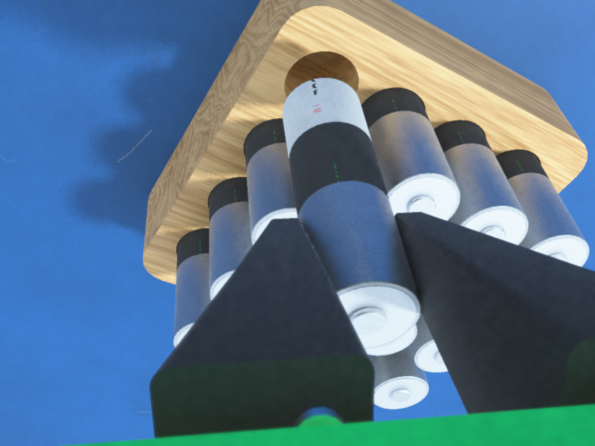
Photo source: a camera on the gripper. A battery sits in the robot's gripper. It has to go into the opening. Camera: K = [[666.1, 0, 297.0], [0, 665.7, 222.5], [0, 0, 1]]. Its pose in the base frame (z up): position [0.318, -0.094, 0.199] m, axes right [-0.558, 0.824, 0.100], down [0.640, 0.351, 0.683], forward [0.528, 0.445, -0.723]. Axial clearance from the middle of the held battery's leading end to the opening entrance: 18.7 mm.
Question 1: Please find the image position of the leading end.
[321, 111]

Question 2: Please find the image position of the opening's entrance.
[321, 85]

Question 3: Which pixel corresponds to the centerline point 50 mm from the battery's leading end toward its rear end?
[350, 244]

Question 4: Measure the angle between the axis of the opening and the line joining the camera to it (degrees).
32.6°

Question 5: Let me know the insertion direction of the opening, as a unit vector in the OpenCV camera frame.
[-0.10, -0.68, 0.72]

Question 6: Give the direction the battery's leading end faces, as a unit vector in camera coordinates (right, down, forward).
[-0.10, -0.69, 0.72]

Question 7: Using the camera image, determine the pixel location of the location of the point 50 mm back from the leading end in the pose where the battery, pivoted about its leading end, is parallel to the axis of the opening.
[350, 243]

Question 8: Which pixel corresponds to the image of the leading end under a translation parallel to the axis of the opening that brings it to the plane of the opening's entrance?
[313, 74]

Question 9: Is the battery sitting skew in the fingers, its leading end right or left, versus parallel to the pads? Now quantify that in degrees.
left, 0.1°

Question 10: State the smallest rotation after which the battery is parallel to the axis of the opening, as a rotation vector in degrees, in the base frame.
[0, 0, 0]

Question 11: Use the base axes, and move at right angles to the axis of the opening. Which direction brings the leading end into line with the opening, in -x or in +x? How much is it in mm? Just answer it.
+x, 1.5 mm

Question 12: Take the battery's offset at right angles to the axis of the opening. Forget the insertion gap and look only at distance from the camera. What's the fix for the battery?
Move it away from the camera.

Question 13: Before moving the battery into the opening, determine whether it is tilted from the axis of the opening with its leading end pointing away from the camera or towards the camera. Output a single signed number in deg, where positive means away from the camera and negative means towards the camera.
-0.4

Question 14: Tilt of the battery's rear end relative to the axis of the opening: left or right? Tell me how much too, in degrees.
left, 0.1°

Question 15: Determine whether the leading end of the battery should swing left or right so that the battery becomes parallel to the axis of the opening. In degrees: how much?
left, 0.1°

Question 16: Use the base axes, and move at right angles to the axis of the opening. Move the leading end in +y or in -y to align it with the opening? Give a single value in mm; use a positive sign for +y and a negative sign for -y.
4.1

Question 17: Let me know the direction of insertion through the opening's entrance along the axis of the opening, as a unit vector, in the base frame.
[0.00, 0.00, -1.00]
